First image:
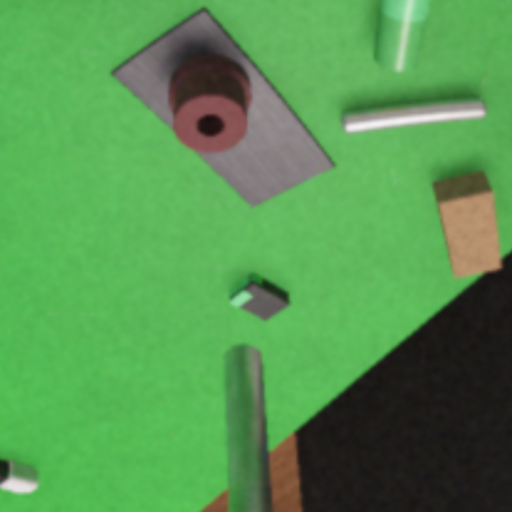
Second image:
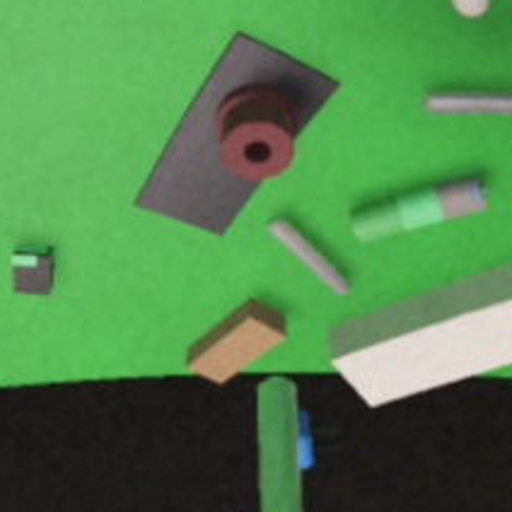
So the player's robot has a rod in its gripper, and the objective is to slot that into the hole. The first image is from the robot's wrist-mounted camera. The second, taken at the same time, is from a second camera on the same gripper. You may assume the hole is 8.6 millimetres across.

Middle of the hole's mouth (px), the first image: [210, 125]
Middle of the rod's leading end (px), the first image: [242, 350]
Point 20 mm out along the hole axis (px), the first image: [211, 164]
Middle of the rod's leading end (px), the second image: [276, 383]
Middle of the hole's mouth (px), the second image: [257, 152]
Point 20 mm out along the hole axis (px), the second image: [259, 189]
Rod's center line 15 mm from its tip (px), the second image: [278, 442]
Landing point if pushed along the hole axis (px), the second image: [264, 166]
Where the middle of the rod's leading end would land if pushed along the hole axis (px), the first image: [229, 125]
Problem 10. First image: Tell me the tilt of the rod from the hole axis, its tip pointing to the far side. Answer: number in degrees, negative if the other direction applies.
-1
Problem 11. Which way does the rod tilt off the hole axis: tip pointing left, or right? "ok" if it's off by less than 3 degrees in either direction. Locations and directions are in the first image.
ok
